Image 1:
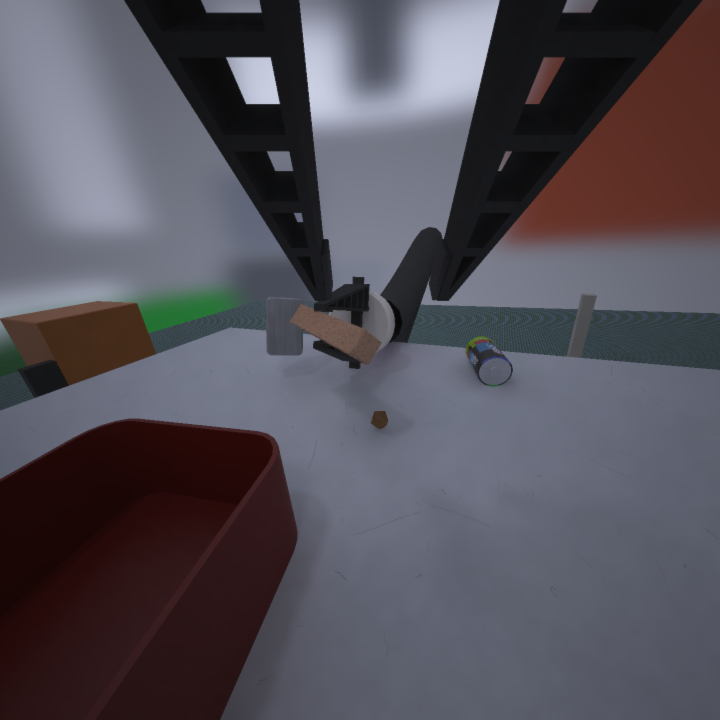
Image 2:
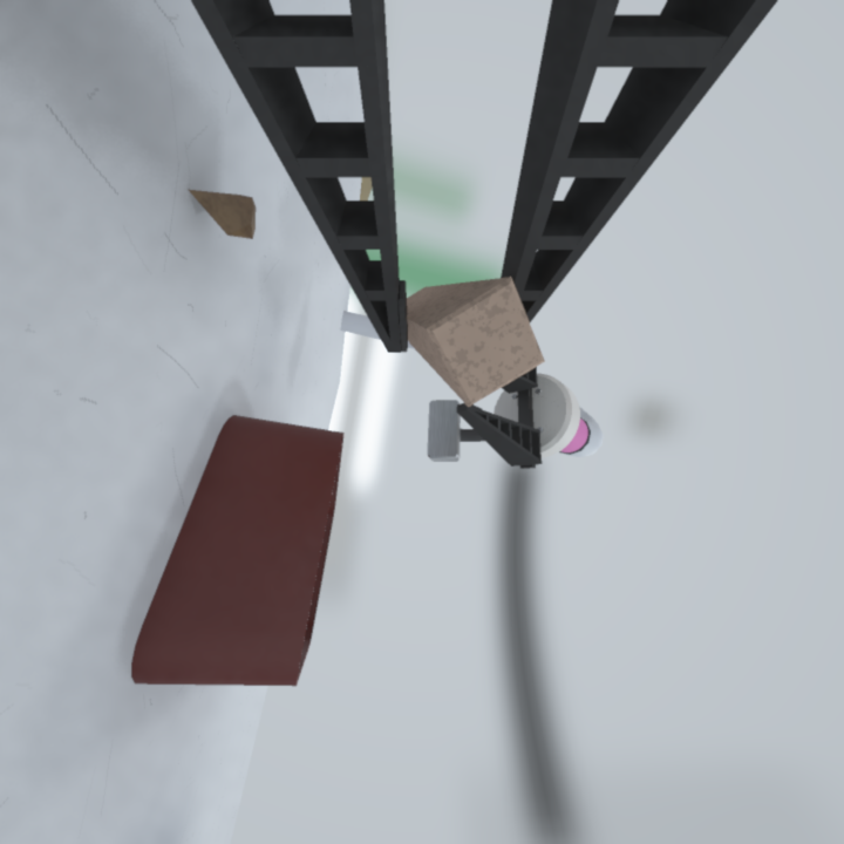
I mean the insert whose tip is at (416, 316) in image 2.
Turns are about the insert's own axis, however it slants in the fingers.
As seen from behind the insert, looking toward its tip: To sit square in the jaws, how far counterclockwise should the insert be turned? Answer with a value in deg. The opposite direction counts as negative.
-30
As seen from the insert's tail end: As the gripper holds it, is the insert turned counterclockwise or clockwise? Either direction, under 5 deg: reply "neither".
counterclockwise
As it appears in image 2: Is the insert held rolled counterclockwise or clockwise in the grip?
counterclockwise
